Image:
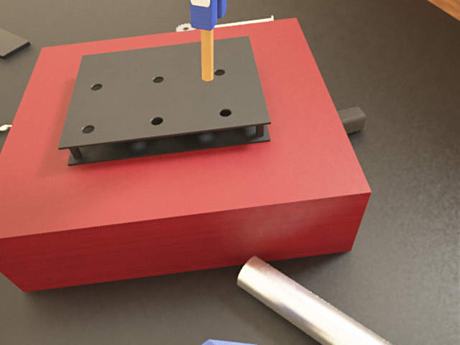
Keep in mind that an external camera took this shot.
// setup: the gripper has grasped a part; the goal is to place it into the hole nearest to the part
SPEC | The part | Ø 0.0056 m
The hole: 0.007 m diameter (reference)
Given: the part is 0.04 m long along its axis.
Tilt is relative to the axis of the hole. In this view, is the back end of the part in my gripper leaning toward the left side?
No

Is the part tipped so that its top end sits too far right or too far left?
right

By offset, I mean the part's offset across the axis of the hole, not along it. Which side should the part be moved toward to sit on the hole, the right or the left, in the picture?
right

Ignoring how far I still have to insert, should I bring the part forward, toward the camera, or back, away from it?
I should bring it back.

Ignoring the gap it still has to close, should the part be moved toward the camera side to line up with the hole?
No

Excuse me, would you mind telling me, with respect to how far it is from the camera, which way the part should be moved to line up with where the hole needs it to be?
Farther from the camera

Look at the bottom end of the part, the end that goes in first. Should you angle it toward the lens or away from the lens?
away
